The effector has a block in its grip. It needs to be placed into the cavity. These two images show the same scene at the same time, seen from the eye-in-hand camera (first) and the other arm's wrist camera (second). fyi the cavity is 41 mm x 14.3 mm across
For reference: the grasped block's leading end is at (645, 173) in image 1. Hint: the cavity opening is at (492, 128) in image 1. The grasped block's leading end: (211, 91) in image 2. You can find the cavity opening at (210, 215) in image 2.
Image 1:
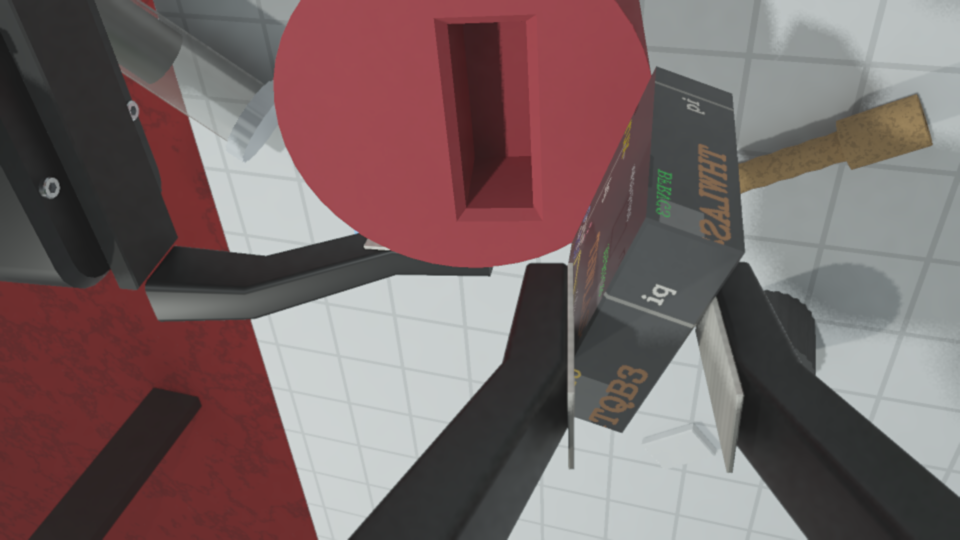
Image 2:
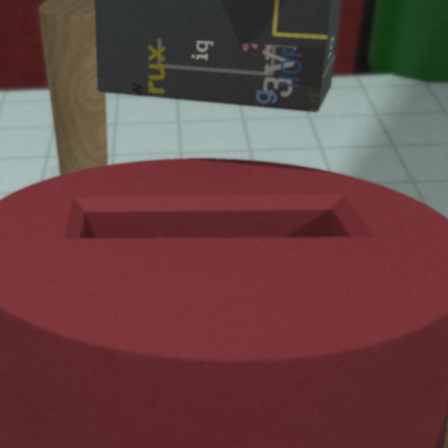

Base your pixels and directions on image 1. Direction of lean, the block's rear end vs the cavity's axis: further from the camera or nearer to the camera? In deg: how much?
Further, 0.1°
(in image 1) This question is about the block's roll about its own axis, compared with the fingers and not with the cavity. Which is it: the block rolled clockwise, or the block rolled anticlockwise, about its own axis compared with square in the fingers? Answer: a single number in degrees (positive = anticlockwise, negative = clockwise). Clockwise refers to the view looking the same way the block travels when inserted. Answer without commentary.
-20.2
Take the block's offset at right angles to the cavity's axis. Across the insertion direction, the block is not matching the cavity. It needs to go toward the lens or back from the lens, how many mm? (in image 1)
Toward the lens, 2 mm.
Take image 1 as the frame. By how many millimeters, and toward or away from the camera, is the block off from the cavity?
2 mm away from the camera.
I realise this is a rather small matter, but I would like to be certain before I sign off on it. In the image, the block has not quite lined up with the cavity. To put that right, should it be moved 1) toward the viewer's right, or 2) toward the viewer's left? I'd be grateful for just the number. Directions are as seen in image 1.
2
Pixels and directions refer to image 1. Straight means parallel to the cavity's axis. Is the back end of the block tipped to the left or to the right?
left
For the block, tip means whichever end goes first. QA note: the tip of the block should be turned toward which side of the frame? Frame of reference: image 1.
Left
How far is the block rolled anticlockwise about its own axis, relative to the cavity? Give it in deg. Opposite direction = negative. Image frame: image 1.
-20.3
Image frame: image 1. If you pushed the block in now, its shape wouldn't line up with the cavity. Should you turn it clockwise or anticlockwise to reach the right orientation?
Turn it anticlockwise.
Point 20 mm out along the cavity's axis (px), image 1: (484, 186)
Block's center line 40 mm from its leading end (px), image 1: (633, 327)
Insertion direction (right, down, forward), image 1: [0.09, -0.64, 0.76]
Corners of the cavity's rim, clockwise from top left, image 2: (84, 201), (334, 198), (356, 231), (78, 233)
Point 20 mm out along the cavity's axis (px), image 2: (215, 88)
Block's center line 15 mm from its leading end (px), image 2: (215, 7)
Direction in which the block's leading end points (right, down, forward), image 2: [0.06, 0.87, 0.50]
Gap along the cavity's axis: 13 mm
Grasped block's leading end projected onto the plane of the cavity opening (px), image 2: (209, 161)
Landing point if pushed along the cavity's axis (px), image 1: (640, 134)
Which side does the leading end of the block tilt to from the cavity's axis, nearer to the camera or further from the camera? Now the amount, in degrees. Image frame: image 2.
Further, 6.1°
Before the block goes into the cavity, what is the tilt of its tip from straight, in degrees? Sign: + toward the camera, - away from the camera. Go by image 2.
-6.1°
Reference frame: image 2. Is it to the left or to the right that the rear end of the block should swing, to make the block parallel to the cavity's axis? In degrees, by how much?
Left, 0.5°
